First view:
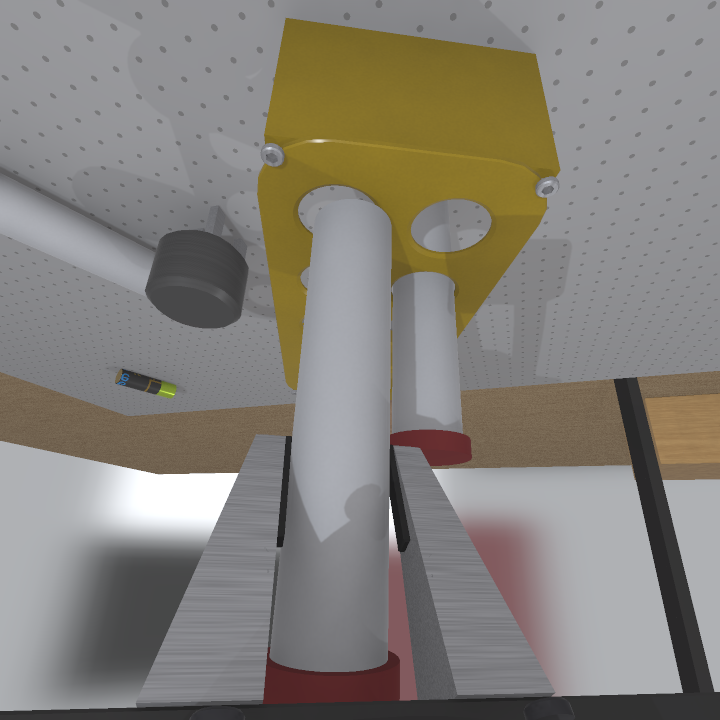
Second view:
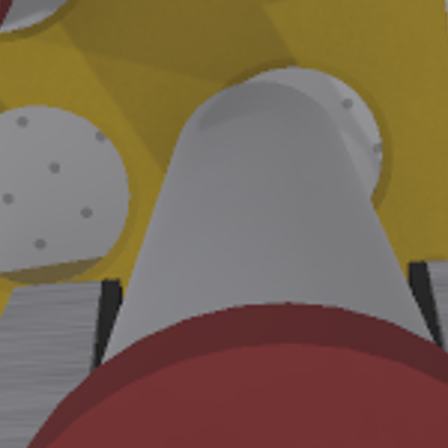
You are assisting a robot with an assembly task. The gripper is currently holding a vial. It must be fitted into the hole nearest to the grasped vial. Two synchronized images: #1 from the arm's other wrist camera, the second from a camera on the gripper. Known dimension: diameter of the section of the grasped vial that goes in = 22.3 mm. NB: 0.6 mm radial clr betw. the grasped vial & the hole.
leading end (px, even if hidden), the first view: [353, 225]
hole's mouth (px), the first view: [338, 219]
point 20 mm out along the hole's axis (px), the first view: [334, 276]
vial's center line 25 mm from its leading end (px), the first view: [348, 298]
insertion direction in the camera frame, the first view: [0.04, -0.91, 0.40]
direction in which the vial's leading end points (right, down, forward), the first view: [0.04, -0.91, 0.40]
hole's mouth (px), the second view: [293, 157]
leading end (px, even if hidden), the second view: [260, 166]
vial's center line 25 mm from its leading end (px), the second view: [262, 208]
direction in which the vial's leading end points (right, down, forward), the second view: [-0.06, -0.08, 0.99]
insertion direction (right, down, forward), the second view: [-0.06, -0.08, 0.99]
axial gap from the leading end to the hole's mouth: 1.7 mm
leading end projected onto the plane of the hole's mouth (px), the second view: [260, 163]
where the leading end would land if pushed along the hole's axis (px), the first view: [353, 220]
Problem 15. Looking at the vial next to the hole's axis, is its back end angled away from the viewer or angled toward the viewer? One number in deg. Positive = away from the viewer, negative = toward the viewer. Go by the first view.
0
